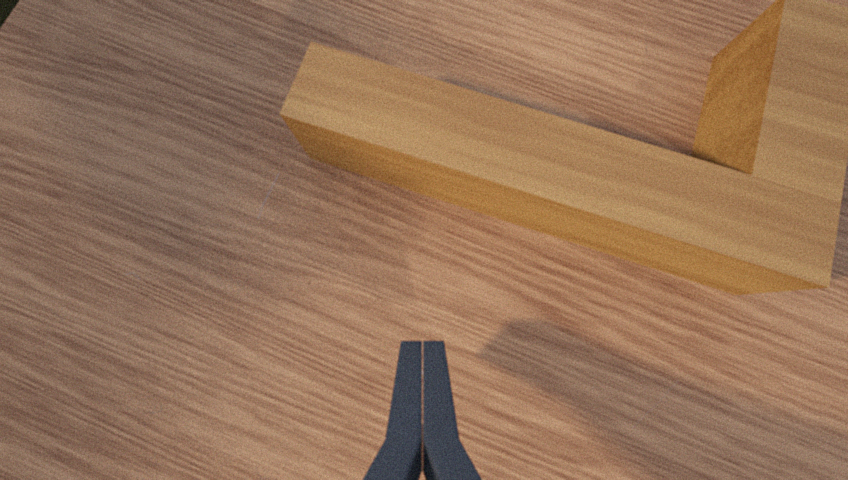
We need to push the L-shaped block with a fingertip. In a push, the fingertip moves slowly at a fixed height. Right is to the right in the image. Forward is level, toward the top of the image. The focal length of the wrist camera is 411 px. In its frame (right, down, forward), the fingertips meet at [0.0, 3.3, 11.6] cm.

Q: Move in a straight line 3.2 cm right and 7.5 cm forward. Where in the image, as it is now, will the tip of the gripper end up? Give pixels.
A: [522, 113]

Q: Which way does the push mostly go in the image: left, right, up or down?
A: up

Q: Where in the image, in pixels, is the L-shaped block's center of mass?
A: [605, 159]

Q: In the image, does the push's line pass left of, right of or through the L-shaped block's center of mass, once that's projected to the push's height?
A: Left of it

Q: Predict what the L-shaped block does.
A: It slides, and turns clockwise by about 20° (seen from above).

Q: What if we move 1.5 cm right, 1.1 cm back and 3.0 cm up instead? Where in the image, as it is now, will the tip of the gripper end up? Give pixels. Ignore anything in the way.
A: [496, 426]
